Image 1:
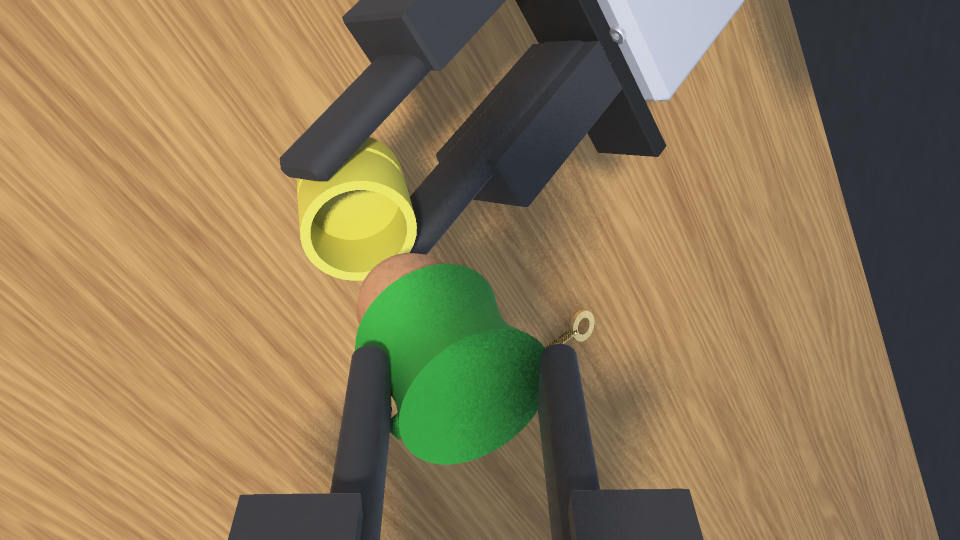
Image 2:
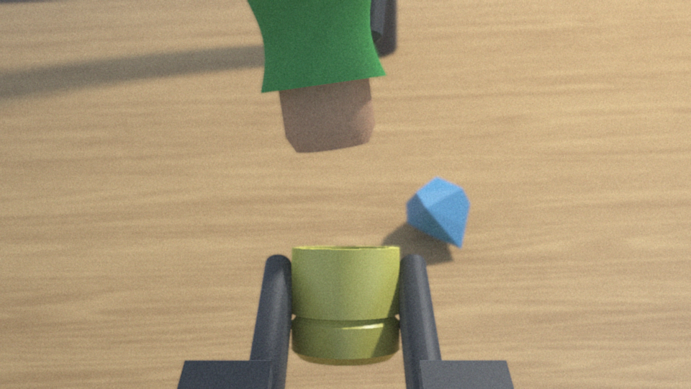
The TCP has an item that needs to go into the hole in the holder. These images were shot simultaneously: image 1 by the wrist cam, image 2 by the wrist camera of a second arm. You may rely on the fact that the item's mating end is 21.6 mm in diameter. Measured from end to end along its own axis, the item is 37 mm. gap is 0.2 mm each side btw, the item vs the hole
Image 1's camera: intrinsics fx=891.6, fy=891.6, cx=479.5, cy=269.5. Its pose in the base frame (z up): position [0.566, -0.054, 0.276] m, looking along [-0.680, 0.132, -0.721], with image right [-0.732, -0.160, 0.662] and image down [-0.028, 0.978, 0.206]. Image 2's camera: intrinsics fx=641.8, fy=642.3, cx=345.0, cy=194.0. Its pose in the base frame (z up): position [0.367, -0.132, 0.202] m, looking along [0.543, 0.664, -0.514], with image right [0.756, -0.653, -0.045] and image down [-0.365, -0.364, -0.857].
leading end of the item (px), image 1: (399, 289)
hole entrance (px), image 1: (359, 232)
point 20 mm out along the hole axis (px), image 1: (367, 281)
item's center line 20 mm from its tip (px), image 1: (439, 345)
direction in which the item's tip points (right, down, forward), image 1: [-0.44, -0.51, 0.73]
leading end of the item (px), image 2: (332, 146)
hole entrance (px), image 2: (345, 247)
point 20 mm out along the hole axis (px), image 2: (345, 166)
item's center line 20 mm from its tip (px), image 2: (320, 62)
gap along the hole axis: 24 mm
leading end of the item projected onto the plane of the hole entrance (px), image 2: (332, 248)
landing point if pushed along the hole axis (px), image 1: (386, 230)
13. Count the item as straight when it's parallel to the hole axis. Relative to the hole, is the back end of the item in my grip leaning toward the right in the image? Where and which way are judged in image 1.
Yes
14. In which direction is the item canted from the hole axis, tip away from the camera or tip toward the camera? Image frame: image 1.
toward
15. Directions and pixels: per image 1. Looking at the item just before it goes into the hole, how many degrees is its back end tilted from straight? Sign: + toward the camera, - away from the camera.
-2°
